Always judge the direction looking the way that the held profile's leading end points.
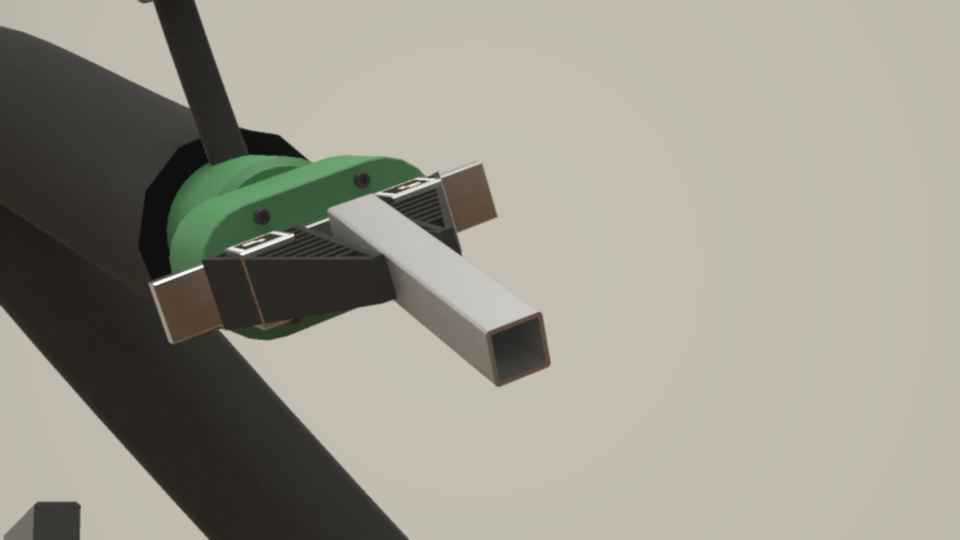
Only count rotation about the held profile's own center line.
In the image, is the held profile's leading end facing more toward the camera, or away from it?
toward

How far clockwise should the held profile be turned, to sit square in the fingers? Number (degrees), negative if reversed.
0
